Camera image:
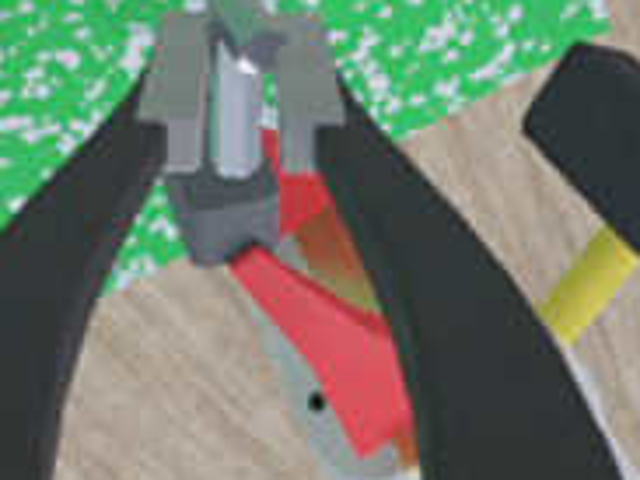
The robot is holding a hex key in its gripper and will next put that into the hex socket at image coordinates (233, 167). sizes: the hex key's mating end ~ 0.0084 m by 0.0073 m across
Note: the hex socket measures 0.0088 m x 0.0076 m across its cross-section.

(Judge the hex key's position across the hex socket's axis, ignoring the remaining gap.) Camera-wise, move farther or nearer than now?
Farther

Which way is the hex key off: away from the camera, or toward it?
toward

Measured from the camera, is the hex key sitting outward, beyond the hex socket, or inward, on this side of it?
Inward
